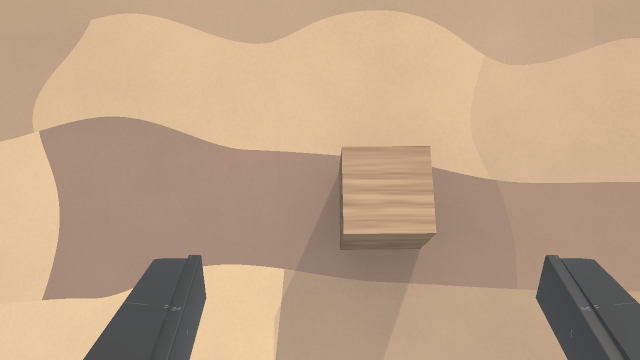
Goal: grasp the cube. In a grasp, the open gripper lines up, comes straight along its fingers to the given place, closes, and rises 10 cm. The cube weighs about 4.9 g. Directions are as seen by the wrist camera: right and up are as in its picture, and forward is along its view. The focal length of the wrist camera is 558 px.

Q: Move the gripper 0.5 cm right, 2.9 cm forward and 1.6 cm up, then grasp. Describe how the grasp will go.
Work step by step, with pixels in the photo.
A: Open fingertips: (249, 188) and (513, 188)
Their height above the table: 1.1 cm
Way in: clear.
The fingers overlap it by 1.6 cm from their tips.
Width at the pads: 1.9 cm
Once gripped, the pads press on it head-on.
Weight: about 4.9 g
Center of mass: (382, 200)
The pads can hold that.
Answer: It's held firmly, and lifts cleanly.

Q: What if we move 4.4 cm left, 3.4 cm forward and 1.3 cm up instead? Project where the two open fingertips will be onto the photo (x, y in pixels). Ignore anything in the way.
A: (55, 200) and (309, 200)

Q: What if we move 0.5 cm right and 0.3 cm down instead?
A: (231, 294) and (567, 294)

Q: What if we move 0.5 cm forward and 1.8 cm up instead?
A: (209, 180) and (529, 180)
